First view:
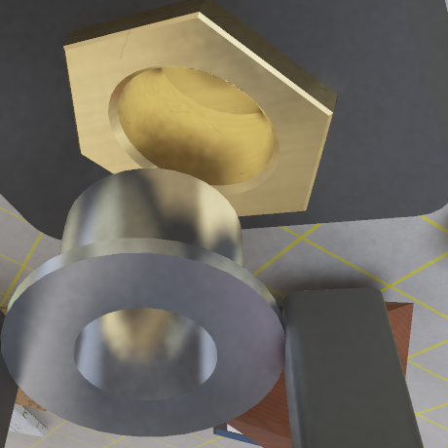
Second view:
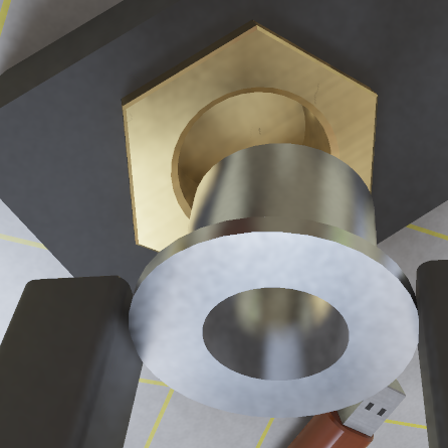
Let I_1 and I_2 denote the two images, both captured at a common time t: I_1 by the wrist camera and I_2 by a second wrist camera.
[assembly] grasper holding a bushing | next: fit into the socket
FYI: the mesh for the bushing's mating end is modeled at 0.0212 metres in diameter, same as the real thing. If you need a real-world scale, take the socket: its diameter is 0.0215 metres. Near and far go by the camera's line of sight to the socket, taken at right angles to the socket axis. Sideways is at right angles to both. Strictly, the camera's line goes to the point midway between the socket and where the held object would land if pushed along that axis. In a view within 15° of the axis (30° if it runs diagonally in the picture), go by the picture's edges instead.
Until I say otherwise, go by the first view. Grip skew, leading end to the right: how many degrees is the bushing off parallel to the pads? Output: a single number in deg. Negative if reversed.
0
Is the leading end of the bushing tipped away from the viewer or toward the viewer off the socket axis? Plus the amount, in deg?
Away, 19°
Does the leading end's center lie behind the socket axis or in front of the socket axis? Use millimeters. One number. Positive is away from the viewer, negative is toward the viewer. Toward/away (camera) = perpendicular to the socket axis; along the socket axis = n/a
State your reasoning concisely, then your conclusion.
The first view: leading end at (154, 240), socket at (192, 136)
The second view: leading end at (284, 216), socket at (258, 170)
Let g be the gap along the axis, d the offset away from the first view's camera, and s the offset to the right in the first view
s ≈ 0.4 mm
In the first view it looks 13.2 mm out along the axis: 0.76 g + 0.65 d = 13.2
In the second view it looks 6.2 mm out along the axis: 0.43 g - 0.72 d - 0.54 s = 6.2
Solving: g = 16.5 mm, d = 1.0 mm
Answer: 1.0
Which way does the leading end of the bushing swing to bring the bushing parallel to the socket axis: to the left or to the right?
Right
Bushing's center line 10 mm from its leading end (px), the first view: (150, 300)
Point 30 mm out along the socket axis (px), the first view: (113, 333)
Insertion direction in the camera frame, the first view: [0.25, -0.80, 0.54]
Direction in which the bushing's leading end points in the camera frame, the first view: [-0.04, -0.67, 0.74]
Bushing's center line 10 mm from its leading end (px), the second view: (280, 278)
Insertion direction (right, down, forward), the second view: [-0.32, -0.45, 0.84]
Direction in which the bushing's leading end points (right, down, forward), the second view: [-0.04, -0.67, 0.74]
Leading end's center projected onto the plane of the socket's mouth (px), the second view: (257, 163)
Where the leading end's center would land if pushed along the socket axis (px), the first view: (193, 142)
